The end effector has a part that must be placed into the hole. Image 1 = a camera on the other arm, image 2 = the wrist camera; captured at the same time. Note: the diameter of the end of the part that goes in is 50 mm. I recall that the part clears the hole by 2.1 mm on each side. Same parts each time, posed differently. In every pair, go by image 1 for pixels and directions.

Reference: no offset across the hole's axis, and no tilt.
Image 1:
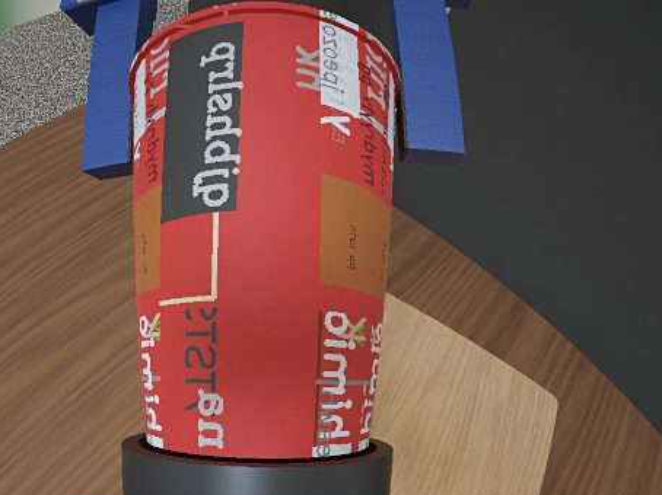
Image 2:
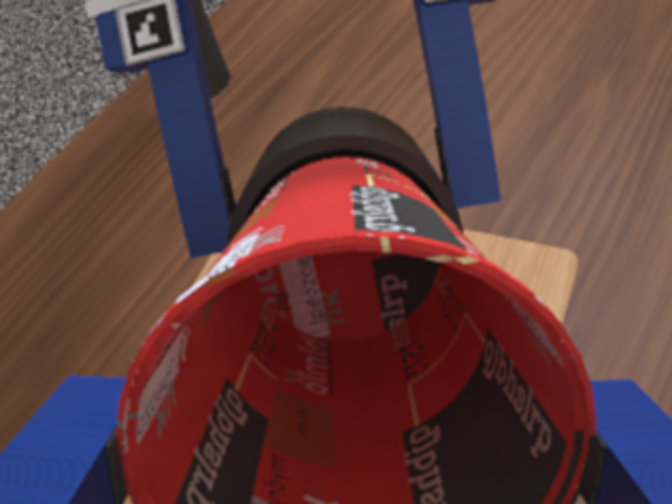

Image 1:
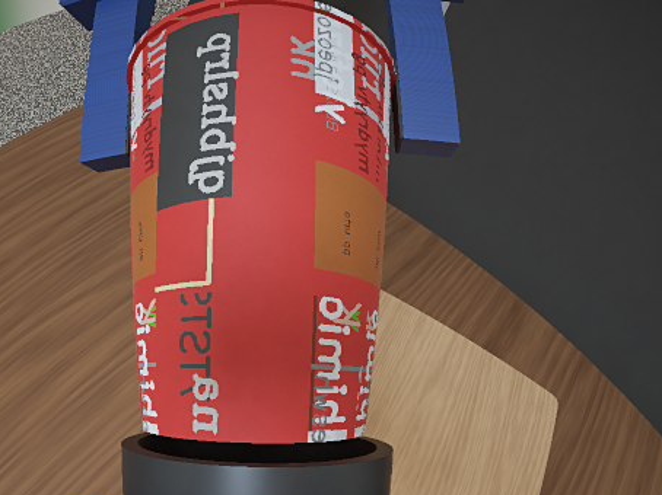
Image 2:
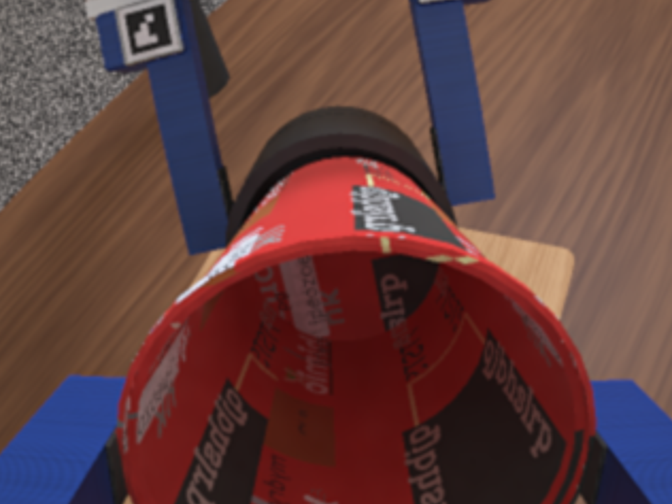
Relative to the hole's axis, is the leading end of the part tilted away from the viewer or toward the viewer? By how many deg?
0°

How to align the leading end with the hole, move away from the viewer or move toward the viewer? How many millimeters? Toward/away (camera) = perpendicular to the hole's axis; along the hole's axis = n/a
Toward, 0.1 mm

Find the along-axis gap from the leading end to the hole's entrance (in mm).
3.2 mm

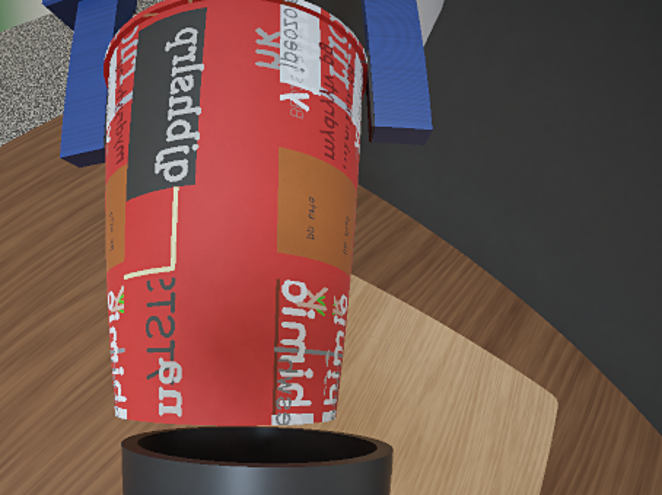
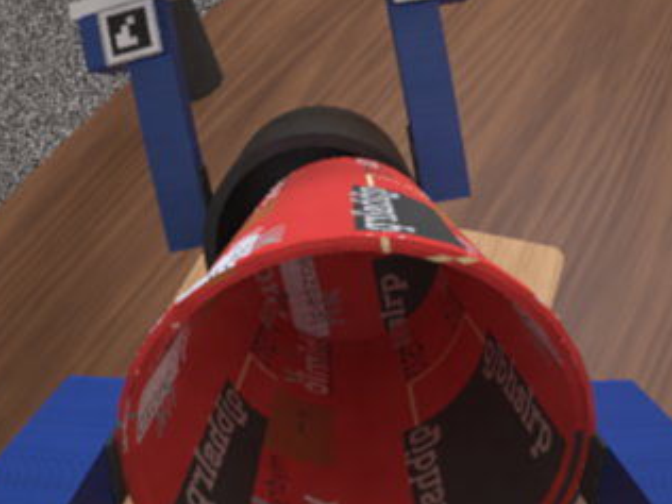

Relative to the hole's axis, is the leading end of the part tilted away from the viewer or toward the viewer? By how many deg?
0°

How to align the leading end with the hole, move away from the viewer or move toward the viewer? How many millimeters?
Toward, 1.1 mm

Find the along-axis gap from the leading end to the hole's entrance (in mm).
6.0 mm

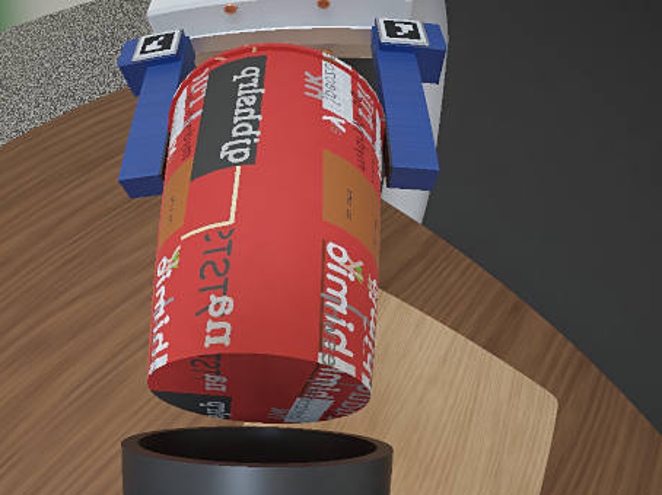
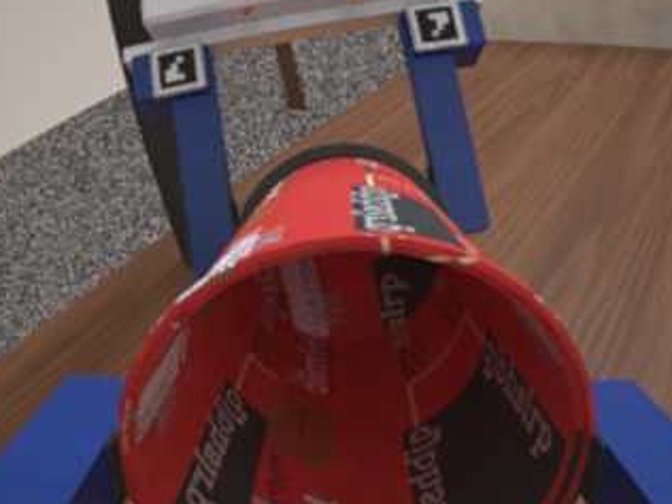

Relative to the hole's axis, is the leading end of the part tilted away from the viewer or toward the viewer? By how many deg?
Toward, 20°

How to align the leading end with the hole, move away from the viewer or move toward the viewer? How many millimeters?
Away, 0.1 mm

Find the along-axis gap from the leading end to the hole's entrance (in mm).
10.2 mm
